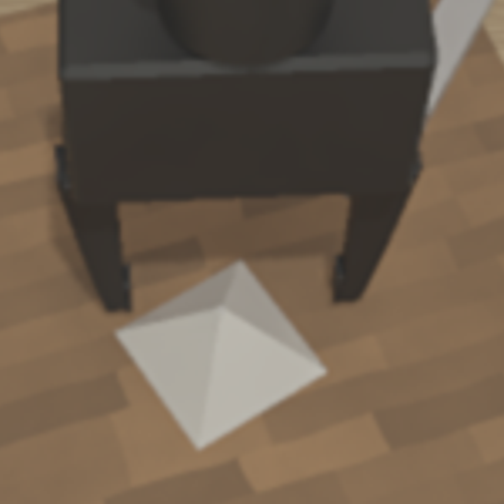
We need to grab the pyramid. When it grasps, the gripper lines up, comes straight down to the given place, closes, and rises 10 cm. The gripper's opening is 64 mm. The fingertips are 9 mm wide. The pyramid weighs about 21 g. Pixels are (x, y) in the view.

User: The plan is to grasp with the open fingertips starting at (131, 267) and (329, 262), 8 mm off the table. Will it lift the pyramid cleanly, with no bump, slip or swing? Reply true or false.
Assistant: false
